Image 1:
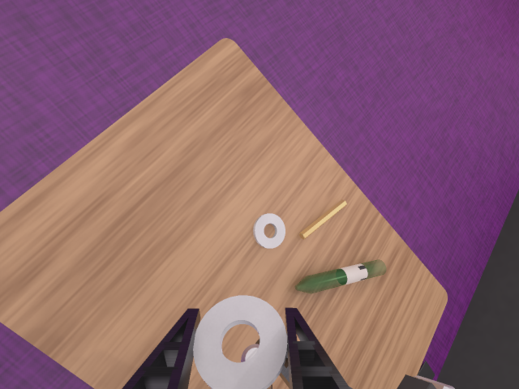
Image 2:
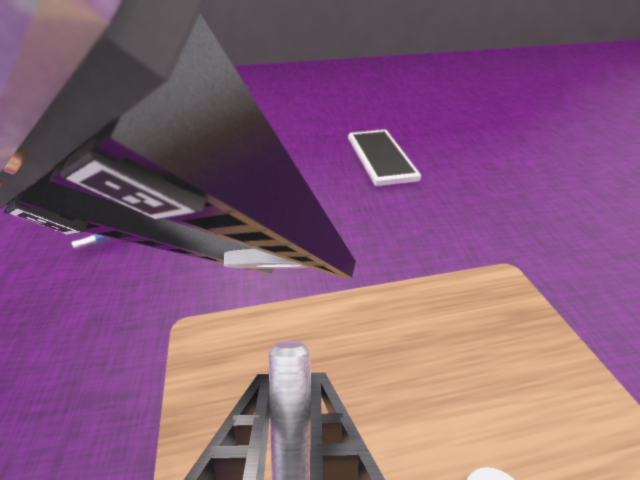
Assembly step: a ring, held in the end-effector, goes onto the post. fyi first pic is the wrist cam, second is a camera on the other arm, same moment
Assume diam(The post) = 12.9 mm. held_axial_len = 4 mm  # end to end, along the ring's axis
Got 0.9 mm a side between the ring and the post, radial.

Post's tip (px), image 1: [255, 358]
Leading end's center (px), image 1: [241, 344]
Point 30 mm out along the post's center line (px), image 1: [252, 340]
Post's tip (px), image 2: [289, 344]
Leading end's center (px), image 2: [278, 265]
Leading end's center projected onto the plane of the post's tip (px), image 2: [280, 342]
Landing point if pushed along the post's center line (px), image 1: [245, 358]

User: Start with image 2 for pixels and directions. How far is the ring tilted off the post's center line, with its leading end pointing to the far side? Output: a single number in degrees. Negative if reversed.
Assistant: -6

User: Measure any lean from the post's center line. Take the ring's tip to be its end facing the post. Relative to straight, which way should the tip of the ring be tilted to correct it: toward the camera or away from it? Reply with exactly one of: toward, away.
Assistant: away

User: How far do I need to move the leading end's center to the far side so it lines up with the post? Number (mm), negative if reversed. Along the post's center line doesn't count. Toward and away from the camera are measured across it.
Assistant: -3

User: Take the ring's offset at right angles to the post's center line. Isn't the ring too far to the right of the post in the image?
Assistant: No

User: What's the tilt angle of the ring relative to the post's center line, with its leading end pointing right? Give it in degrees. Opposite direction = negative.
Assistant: -1
